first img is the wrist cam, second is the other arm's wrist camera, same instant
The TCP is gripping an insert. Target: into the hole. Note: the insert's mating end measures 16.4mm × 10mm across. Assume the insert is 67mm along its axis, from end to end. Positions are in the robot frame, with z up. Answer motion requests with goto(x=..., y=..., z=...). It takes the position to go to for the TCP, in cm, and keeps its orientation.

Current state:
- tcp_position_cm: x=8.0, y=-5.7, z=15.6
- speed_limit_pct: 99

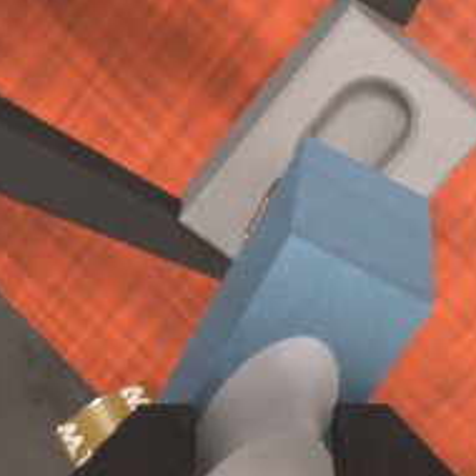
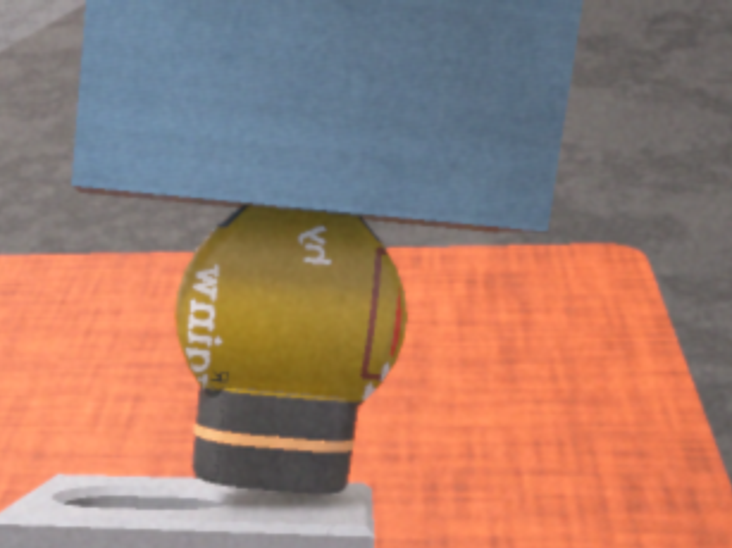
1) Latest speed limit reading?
99%
